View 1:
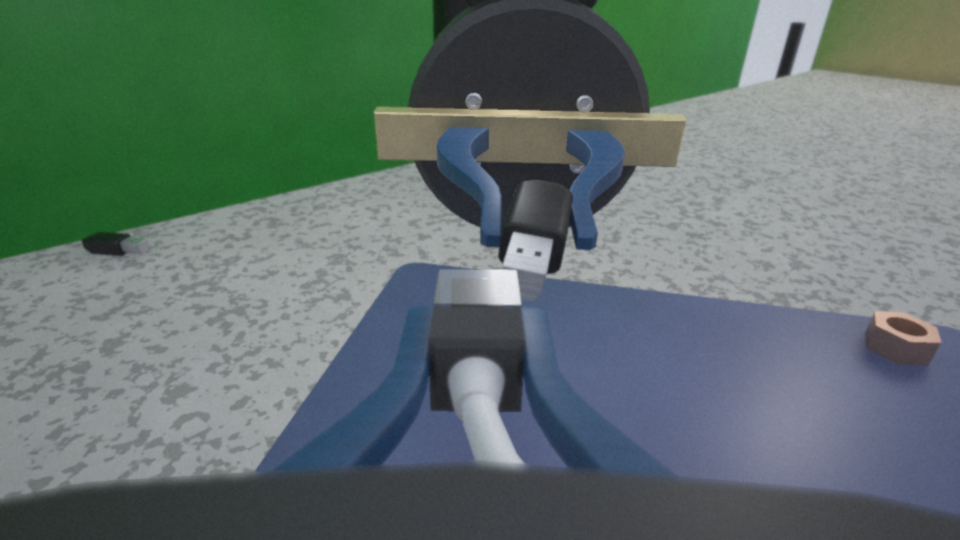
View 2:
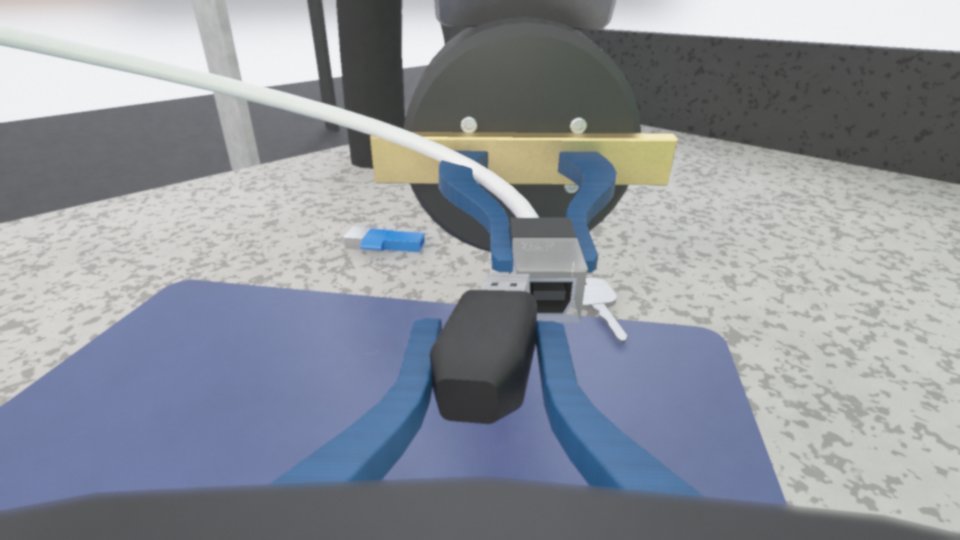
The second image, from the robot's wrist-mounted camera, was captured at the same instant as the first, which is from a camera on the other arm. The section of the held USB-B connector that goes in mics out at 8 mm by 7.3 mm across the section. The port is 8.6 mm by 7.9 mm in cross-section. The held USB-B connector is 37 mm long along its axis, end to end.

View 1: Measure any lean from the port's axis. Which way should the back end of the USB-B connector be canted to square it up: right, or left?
It should be canted left.

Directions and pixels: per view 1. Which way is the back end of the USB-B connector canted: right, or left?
It's canted right.

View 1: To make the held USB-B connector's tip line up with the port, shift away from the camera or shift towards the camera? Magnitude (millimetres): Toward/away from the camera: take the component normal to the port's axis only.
1.9 mm away

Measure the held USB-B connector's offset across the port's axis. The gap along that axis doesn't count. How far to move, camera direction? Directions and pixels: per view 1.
1.9 mm away from the camera.

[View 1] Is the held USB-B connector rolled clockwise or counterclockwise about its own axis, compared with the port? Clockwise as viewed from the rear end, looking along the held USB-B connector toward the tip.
Counterclockwise

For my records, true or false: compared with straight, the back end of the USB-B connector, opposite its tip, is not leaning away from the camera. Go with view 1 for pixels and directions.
True

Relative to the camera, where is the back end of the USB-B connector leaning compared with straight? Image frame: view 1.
Toward the camera
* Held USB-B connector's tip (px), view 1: [522, 284]
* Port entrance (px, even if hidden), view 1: [477, 300]
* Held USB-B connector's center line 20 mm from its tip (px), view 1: [535, 230]
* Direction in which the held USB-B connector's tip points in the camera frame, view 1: [-0.21, 0.57, -0.79]
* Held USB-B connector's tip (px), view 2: [509, 290]
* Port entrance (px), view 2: [549, 297]
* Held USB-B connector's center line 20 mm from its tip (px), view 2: [490, 339]
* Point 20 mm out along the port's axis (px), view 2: [563, 365]
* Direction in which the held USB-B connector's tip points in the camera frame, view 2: [0.20, -0.36, 0.91]
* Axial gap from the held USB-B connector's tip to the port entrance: 1.5 mm
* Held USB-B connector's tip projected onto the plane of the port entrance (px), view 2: [509, 286]
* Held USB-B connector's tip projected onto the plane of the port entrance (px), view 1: [522, 288]
